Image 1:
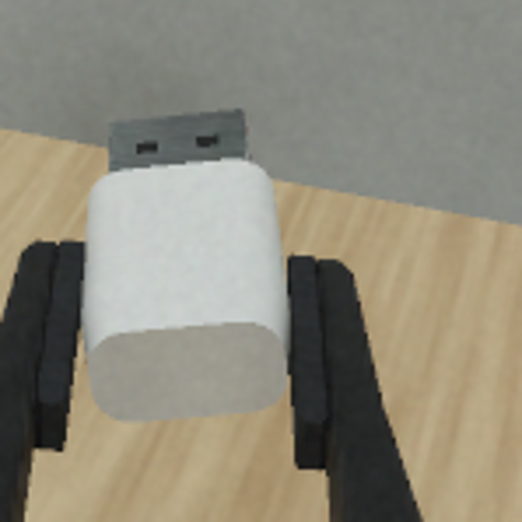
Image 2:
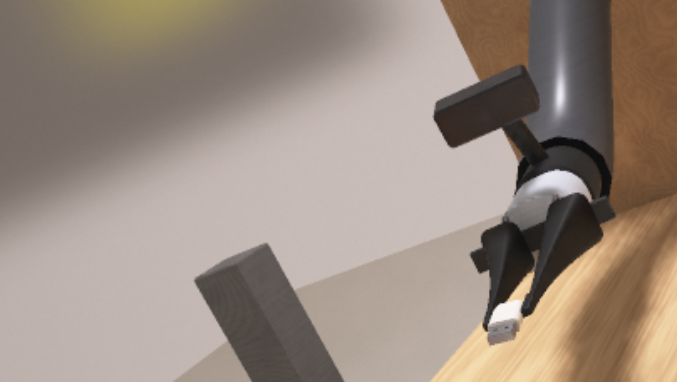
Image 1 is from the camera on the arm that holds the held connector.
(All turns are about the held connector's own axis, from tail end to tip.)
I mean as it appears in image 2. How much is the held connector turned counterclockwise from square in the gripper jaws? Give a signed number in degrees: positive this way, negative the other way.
-9
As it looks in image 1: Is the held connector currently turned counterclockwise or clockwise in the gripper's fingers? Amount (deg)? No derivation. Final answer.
counterclockwise, 9°
